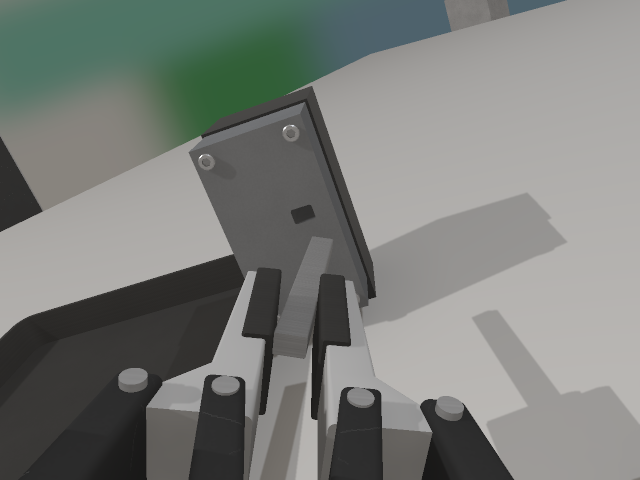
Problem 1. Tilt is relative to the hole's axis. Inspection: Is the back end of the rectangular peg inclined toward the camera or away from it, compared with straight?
The back end is inclined 6° toward the camera.
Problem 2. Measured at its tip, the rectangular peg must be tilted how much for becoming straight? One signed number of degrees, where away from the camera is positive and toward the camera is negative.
-6°
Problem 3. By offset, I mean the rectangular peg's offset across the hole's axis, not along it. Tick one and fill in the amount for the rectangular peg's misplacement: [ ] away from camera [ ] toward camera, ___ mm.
Away from camera, 0.7 mm
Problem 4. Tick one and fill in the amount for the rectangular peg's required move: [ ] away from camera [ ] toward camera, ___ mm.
Toward camera, 0.7 mm
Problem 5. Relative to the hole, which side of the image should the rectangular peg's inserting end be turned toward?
Left
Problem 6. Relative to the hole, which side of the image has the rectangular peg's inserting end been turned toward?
Right
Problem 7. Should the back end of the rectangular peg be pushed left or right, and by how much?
Right, 4°
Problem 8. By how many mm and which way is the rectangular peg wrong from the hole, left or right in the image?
8.6 mm right
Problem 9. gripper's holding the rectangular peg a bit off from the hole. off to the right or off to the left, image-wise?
to the right
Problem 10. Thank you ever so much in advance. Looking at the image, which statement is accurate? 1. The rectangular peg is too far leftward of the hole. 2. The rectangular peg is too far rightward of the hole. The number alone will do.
2
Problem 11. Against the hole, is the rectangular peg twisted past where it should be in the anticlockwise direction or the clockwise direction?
clockwise
